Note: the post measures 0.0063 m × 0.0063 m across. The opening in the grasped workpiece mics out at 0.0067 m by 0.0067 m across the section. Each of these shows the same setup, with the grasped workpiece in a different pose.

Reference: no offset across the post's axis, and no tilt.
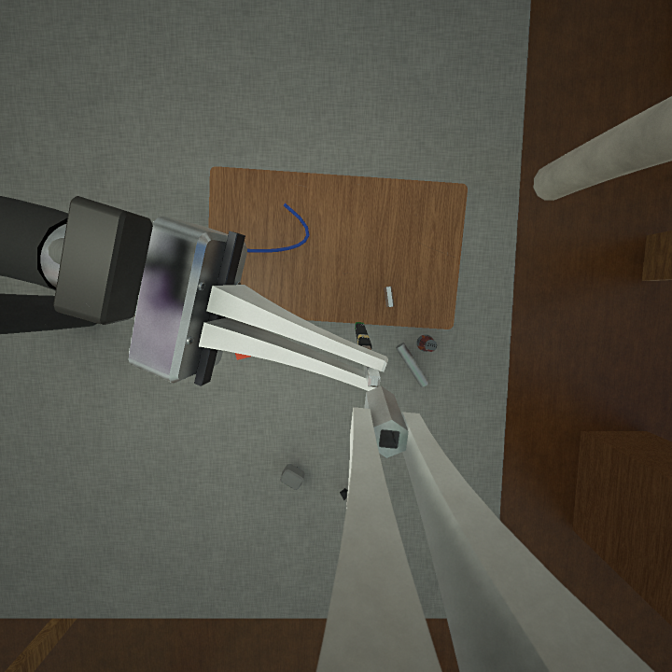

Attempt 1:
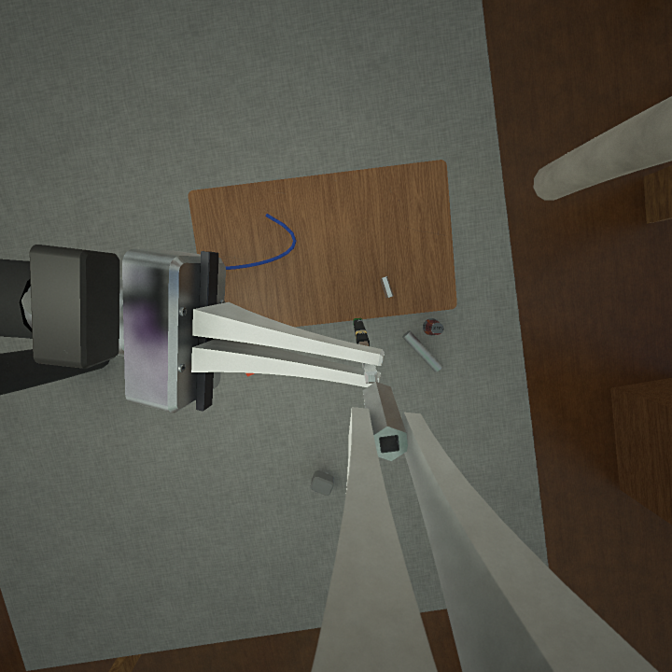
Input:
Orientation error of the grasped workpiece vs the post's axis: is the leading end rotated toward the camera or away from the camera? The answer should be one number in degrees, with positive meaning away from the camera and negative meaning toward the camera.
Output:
-7
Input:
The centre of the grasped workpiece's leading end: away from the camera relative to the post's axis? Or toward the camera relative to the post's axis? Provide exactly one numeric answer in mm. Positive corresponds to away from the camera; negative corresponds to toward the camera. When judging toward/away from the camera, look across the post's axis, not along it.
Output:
1.7
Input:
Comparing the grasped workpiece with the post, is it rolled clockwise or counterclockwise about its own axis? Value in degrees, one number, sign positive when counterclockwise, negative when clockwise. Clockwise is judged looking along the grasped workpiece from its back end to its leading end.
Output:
4
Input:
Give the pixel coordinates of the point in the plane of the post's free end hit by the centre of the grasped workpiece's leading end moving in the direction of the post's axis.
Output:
[373, 381]
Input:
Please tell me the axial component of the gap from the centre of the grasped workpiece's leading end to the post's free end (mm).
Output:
19.8 mm

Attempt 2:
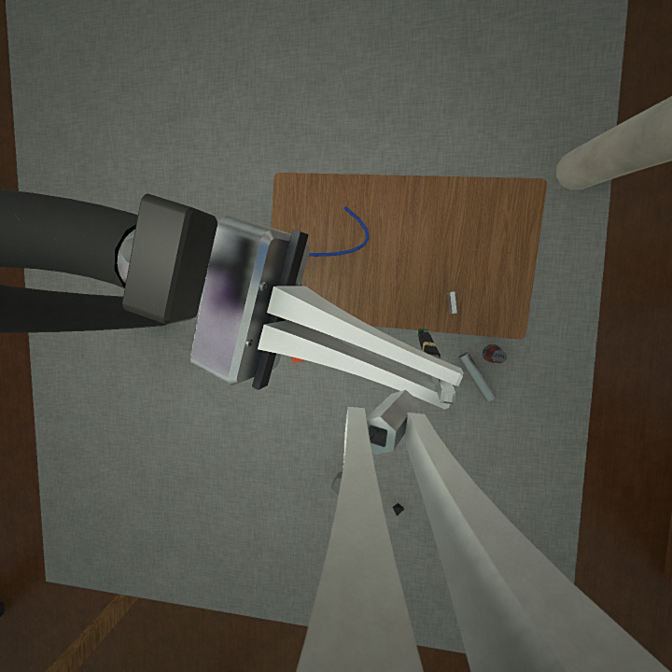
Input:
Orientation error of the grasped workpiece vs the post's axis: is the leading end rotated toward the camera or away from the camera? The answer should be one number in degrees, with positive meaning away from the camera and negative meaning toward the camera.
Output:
5
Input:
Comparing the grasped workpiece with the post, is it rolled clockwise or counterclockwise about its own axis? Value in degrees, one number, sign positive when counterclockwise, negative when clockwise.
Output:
0
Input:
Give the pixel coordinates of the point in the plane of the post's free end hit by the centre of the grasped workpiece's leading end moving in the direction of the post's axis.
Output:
[403, 398]
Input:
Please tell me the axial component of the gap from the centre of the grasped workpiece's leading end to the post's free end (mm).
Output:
8.1 mm

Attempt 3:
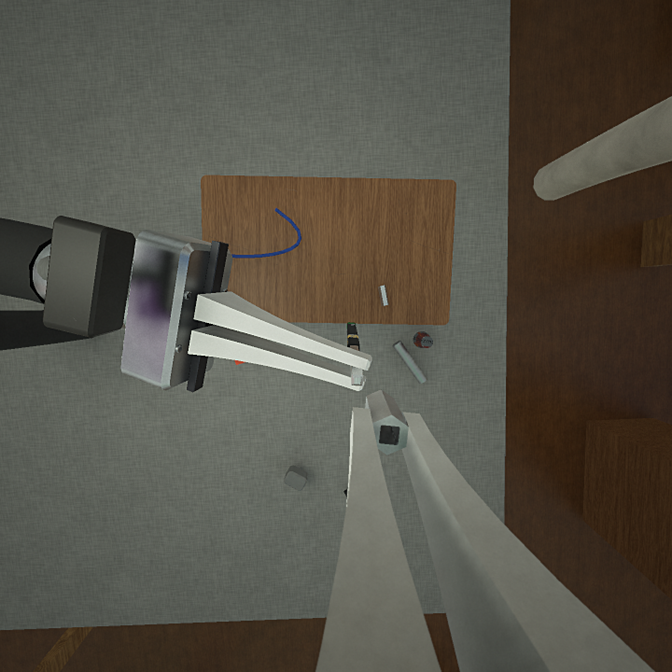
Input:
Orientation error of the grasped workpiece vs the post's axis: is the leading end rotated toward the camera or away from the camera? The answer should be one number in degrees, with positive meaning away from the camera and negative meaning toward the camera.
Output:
6
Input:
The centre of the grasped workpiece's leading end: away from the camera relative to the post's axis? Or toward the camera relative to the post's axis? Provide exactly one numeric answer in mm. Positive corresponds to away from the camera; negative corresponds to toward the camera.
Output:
2.7
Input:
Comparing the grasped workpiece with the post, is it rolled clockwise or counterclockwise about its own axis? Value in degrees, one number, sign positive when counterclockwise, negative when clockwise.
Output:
-3
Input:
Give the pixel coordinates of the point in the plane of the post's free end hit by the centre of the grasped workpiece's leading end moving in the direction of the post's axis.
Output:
[373, 383]
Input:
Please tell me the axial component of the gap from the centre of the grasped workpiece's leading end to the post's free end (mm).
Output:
30.5 mm

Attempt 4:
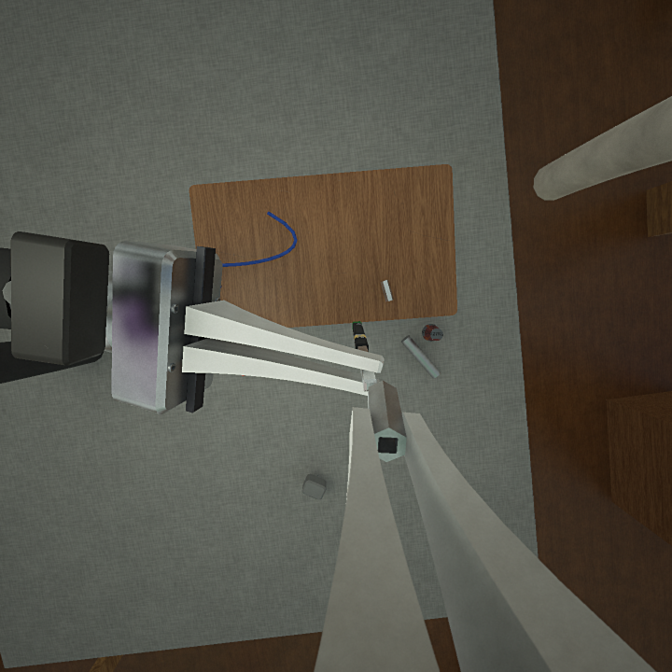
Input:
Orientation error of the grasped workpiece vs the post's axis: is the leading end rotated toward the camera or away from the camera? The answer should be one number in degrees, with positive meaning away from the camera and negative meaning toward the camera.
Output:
-8
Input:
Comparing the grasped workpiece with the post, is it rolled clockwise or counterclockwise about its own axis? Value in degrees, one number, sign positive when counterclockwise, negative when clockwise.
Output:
-4
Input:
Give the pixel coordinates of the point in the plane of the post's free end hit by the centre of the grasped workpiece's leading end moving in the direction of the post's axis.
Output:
[379, 386]
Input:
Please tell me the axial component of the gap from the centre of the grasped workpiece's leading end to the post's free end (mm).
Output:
11.5 mm

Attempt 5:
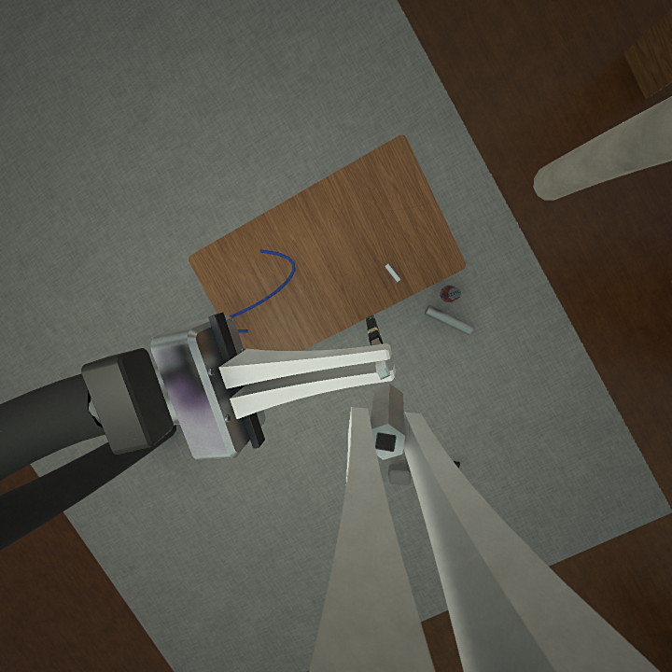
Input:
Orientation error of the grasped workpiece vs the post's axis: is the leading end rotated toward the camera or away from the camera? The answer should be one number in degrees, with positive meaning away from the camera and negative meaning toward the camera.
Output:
-2
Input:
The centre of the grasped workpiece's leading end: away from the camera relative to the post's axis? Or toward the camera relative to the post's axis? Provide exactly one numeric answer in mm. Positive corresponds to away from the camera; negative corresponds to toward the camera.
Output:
-1.1
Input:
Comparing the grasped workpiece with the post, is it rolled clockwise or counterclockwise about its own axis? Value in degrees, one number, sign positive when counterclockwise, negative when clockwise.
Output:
-31
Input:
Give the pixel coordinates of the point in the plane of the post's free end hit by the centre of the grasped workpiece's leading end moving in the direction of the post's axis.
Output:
[381, 372]
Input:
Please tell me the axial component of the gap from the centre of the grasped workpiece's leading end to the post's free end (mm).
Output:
37.1 mm

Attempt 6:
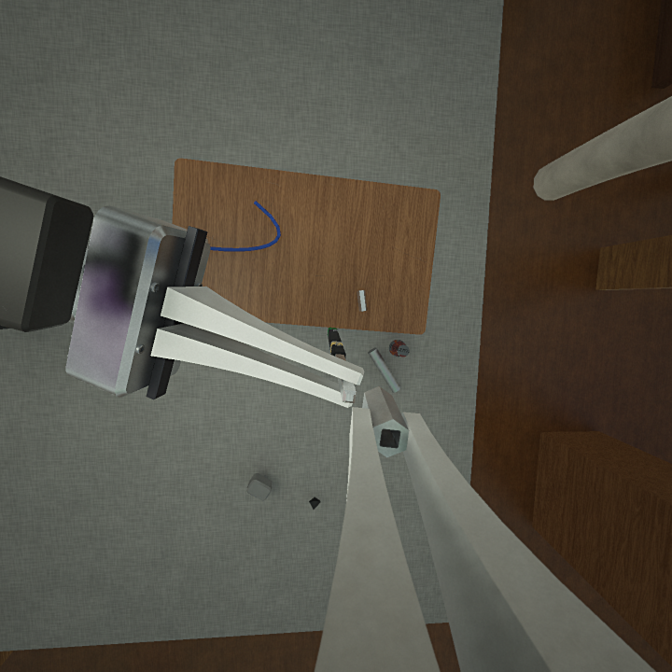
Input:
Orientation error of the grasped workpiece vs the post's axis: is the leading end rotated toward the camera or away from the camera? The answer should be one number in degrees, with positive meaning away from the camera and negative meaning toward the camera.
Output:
1
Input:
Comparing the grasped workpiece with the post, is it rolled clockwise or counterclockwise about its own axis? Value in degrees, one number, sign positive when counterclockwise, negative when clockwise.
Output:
0
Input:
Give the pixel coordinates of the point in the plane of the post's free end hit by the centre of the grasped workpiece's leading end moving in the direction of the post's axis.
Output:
[373, 393]
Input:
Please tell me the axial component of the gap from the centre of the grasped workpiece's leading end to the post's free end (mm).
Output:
9.9 mm

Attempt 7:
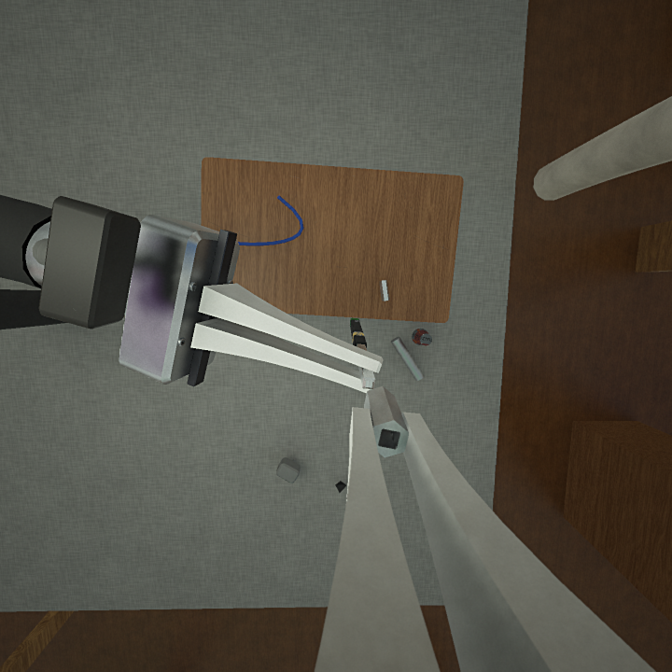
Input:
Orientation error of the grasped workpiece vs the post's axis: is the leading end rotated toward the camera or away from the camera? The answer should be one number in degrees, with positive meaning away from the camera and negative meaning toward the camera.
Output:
2
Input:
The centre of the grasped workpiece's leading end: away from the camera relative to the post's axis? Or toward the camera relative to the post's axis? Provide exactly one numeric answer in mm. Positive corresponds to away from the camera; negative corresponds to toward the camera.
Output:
-0.5
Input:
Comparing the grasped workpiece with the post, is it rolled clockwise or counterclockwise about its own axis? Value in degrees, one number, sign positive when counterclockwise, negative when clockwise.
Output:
-6
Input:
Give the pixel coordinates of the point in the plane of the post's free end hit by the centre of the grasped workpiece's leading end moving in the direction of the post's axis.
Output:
[373, 382]
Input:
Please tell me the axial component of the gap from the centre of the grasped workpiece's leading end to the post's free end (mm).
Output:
24.0 mm
